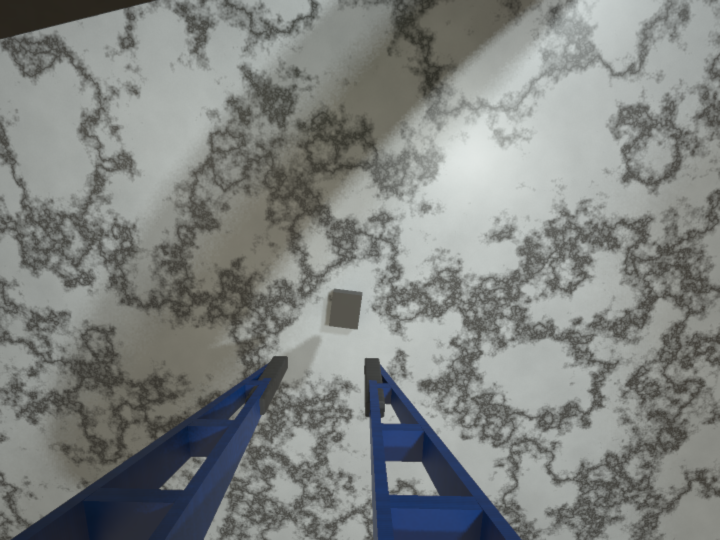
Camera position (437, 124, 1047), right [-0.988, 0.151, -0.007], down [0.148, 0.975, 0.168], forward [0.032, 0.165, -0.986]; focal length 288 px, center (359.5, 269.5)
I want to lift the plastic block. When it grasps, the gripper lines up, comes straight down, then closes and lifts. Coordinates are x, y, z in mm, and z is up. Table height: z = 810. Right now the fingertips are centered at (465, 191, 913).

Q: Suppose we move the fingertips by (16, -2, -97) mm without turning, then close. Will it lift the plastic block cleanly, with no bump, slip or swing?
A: No

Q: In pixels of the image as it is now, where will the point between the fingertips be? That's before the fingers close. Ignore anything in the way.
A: (320, 307)

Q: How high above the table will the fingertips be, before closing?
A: 6 mm

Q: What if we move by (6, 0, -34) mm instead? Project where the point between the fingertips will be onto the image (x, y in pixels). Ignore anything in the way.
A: (324, 338)

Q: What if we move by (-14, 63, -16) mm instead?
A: (371, 445)
